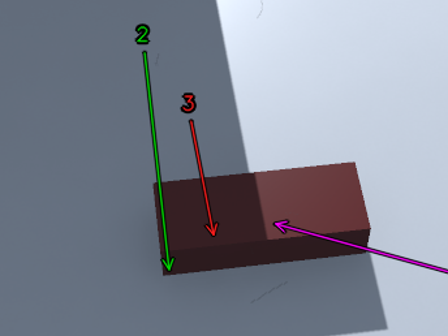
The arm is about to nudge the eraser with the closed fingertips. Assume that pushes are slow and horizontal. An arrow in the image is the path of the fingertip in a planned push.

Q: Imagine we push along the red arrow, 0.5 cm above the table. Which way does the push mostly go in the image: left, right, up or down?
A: down

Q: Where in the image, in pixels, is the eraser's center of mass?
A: [259, 218]

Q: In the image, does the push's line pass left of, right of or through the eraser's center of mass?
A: Left of it

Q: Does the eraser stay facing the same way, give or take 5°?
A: No.
